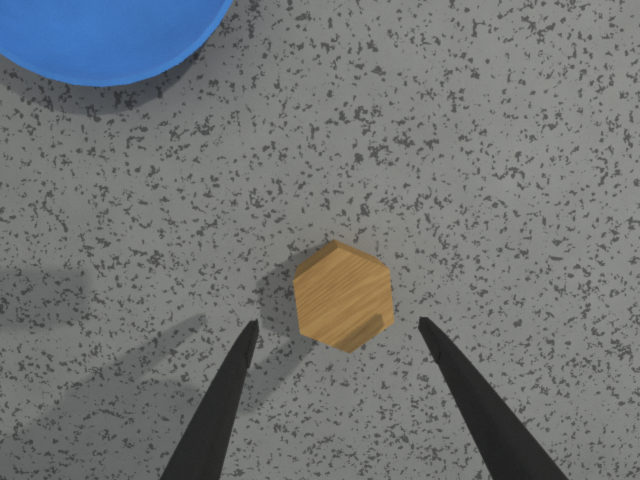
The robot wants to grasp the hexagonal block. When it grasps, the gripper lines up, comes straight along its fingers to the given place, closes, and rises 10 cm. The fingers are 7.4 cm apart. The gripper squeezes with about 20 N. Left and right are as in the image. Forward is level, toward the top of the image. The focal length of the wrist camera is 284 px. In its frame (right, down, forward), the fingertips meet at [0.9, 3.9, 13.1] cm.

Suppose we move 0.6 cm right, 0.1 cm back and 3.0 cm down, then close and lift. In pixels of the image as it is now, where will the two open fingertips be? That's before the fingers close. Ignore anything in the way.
[279, 303] and [409, 301]

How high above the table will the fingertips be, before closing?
2.7 cm

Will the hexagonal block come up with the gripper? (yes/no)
yes

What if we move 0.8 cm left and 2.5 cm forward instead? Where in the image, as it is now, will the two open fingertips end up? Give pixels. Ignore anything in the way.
[239, 271] and [403, 268]

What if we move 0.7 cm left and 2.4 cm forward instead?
[240, 275] and [404, 272]

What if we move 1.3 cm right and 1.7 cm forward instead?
[286, 288] and [448, 285]

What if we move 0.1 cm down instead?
[259, 324] and [417, 321]

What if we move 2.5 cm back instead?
[260, 375] and [416, 371]

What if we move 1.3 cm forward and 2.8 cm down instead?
[268, 282] and [401, 279]

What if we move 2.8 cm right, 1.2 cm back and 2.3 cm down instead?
[319, 327] and [453, 324]

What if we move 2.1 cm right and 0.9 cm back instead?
[304, 343] and [462, 340]
